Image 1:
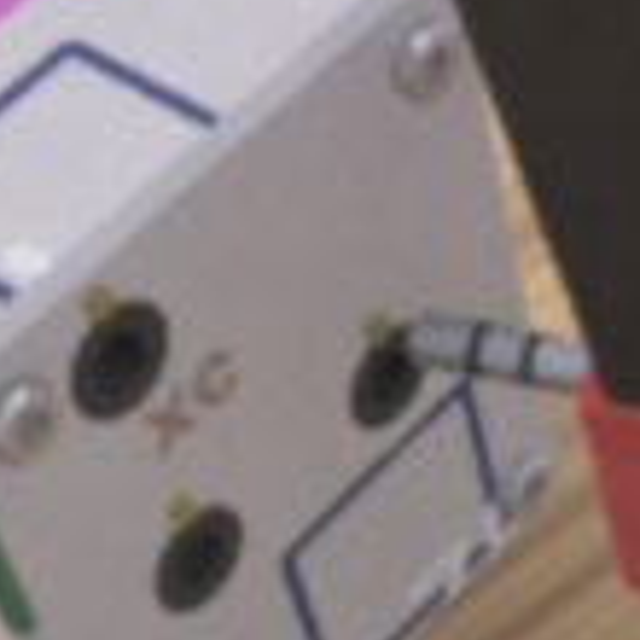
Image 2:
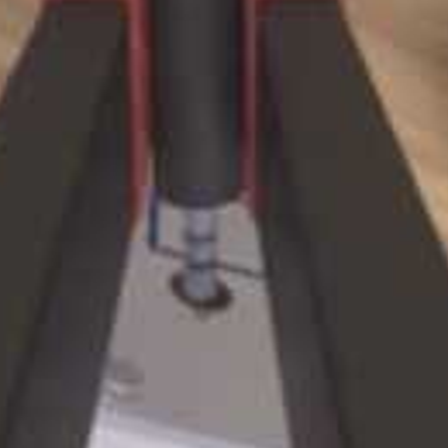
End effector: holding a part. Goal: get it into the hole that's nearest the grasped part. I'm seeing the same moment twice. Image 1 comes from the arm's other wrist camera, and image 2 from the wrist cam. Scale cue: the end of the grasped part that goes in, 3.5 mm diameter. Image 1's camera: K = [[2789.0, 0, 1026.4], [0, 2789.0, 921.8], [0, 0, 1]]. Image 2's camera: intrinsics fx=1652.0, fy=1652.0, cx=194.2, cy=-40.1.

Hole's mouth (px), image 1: (389, 377)
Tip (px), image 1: (416, 337)
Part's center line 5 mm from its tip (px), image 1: (490, 351)
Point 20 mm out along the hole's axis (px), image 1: (636, 514)
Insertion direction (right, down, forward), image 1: [-0.83, -0.48, 0.28]
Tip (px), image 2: (201, 293)
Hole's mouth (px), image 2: (201, 291)
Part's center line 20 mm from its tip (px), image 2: (198, 134)
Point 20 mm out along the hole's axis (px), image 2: (256, 138)
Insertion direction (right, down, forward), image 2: [-0.29, 0.88, 0.37]
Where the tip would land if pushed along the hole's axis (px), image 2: (193, 313)
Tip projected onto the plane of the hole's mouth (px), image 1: (383, 319)

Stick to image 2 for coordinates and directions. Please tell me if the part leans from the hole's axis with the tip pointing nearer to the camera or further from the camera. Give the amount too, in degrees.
Further, 7°

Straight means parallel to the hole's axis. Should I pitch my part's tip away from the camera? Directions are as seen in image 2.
No.

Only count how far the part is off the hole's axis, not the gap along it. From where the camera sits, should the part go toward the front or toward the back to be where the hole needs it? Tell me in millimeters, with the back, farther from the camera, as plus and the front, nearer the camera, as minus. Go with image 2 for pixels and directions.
+4.7 mm

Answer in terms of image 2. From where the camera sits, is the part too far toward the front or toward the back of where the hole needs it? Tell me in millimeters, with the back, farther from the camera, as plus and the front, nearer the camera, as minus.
-4.7 mm

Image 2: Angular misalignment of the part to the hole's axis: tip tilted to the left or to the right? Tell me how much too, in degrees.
Right, 17°

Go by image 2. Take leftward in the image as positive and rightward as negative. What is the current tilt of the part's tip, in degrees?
-17°

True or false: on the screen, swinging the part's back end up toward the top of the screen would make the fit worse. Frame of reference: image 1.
True

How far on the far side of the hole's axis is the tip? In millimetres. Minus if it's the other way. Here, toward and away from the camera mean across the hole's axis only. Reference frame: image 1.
-3.6
